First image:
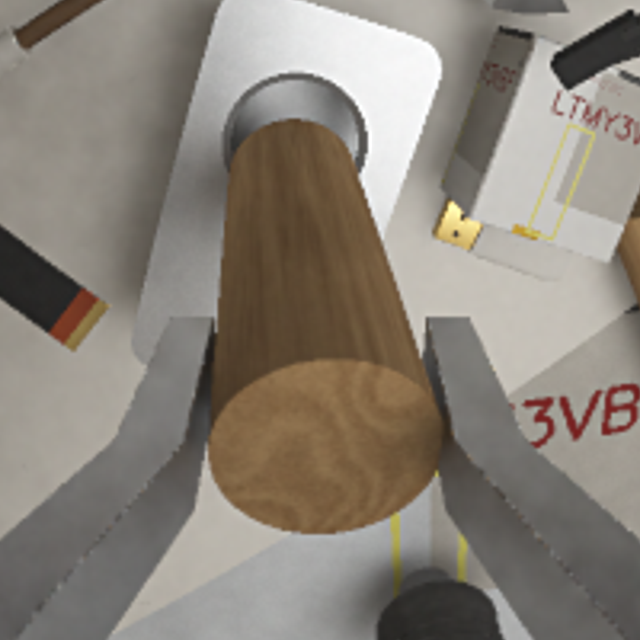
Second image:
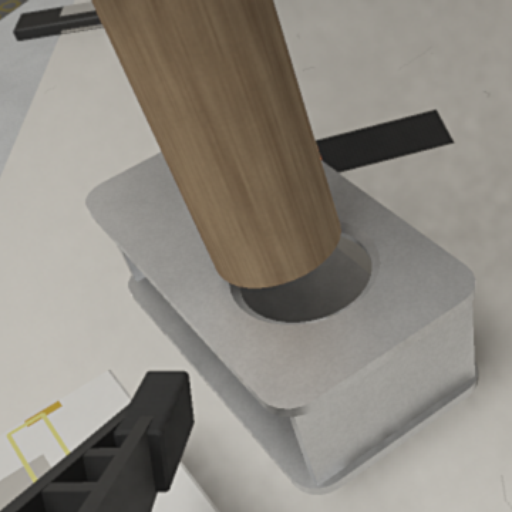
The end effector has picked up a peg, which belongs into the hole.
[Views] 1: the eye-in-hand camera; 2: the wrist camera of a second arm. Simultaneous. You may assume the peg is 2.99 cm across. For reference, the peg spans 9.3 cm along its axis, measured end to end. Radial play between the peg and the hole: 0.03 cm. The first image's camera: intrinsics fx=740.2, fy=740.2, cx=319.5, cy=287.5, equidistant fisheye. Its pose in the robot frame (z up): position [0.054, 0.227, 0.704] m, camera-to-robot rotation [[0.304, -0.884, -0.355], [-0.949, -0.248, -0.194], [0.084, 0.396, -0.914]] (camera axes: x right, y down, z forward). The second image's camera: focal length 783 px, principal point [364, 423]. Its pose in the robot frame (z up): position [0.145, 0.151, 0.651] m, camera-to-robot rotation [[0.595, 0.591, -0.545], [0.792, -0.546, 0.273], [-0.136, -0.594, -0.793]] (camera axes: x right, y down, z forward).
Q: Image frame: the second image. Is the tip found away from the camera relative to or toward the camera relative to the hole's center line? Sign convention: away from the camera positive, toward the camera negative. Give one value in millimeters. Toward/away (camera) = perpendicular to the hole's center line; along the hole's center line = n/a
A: +6.3
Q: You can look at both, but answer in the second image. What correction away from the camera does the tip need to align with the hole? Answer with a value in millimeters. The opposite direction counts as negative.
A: -6.3
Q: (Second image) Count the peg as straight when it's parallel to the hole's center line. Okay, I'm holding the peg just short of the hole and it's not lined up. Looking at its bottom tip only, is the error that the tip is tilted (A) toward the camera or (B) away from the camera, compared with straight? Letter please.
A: A
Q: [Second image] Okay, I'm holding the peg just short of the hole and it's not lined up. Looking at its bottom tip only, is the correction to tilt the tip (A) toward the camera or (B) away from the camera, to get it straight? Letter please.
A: B
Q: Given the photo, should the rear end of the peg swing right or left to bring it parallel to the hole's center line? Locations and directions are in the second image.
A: Right
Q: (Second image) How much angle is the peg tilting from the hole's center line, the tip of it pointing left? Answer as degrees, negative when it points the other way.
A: -4.0
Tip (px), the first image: [292, 180]
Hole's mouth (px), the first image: [295, 144]
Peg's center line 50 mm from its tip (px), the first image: [306, 286]
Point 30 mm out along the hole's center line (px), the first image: [303, 177]
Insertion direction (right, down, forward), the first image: [-0.08, -0.40, 0.91]
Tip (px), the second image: [277, 243]
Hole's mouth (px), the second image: [304, 269]
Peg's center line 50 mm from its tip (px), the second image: [191, 18]
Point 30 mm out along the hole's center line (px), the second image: [273, 153]
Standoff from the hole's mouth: 3.7 mm
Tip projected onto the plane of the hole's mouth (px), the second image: [280, 256]
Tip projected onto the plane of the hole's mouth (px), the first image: [292, 176]
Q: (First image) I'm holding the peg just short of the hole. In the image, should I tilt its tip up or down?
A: Down
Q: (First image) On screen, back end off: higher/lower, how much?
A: Lower, 6.4°
